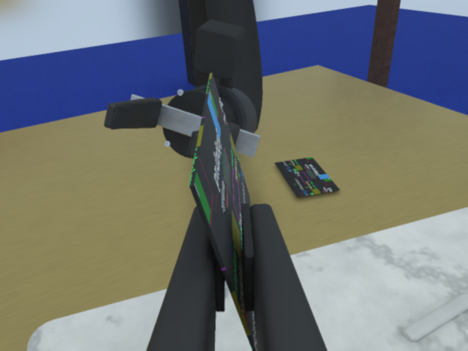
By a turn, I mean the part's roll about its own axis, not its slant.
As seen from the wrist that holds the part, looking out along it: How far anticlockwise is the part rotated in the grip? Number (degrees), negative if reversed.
+14.7
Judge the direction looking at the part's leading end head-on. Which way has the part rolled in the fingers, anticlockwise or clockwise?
clockwise
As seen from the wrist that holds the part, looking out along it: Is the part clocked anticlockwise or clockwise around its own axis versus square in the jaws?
anticlockwise
